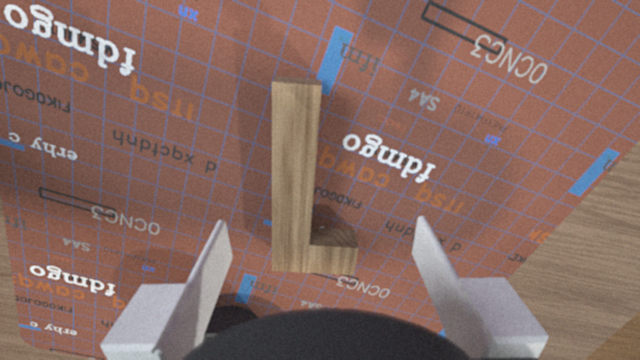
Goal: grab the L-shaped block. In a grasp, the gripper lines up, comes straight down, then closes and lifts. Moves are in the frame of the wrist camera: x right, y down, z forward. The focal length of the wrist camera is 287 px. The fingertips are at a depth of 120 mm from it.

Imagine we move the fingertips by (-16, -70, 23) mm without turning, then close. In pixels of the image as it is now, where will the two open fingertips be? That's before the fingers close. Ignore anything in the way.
(212, 89) and (367, 85)

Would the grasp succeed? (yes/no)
yes
